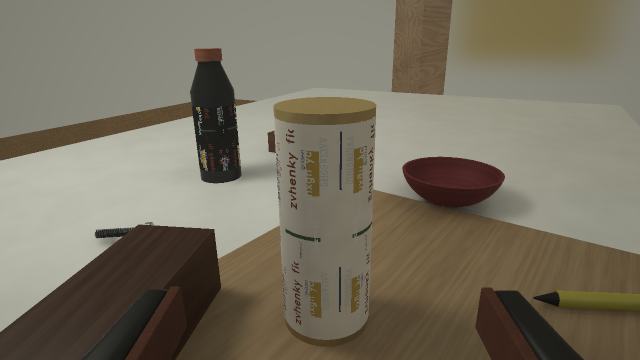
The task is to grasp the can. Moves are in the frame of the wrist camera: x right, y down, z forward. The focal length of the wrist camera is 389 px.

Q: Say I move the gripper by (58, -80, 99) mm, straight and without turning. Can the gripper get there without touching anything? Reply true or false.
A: true
